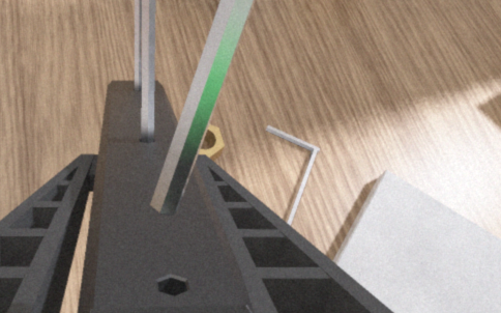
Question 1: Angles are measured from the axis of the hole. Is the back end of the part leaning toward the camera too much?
Yes

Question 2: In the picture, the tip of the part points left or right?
left

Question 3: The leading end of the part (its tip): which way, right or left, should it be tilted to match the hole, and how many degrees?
Right, 17°

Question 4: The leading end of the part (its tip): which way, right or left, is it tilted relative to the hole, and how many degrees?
Left, 17°

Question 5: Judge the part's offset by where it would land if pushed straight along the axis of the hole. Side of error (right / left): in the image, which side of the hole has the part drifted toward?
Left

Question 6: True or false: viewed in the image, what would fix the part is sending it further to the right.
True

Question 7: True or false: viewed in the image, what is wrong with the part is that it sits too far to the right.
False

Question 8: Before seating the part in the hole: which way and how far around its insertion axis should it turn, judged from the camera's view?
counterclockwise 22°
